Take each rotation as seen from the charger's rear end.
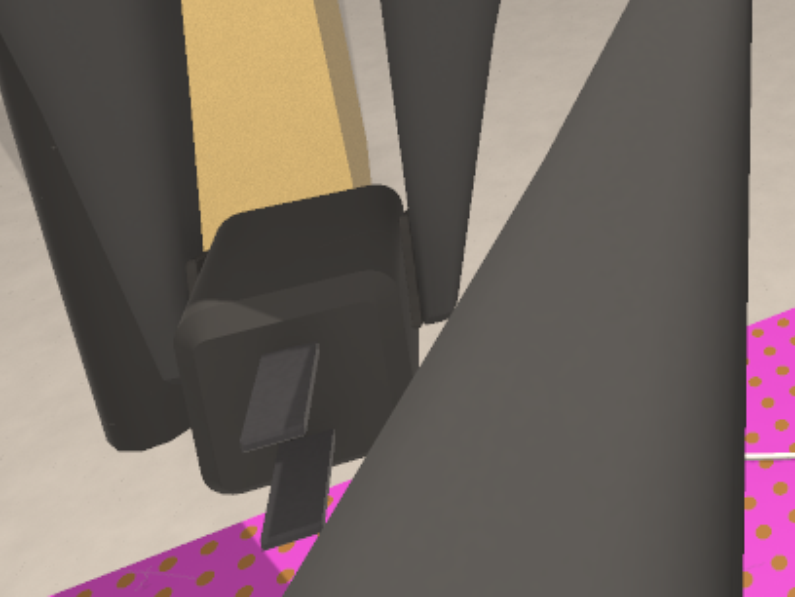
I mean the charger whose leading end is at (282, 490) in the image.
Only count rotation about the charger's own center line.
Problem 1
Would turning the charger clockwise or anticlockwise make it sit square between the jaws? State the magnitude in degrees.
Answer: 2° clockwise

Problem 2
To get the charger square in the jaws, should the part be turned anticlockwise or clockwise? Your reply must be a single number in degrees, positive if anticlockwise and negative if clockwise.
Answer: -2
